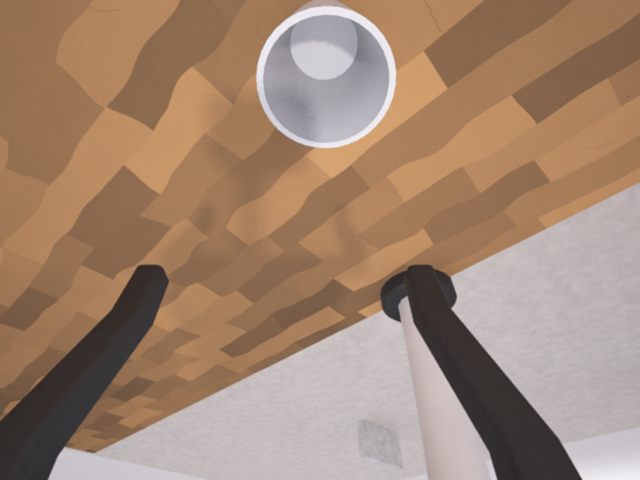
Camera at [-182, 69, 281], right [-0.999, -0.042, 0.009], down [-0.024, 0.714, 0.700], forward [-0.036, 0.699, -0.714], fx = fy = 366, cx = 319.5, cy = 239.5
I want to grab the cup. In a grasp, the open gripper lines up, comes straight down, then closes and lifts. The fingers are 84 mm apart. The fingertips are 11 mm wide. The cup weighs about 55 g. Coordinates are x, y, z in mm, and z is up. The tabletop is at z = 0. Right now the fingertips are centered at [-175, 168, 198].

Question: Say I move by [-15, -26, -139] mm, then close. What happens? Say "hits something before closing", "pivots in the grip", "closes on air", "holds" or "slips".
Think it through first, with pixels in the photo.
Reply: Open fingertips: [251, 59] and [398, 60]
Their height above the table: 59 mm
Way in: clear.
The fingers overlap it by 16 mm from their tips.
Width at the pads: 75 mm
Once gripped, the pads press on it about 10° from head-on.
Weight: about 55 g
Center of mass: [324, 61], 9 mm horizontally from the middle of where it's gripped
The pads can hold that.
Answer: holds
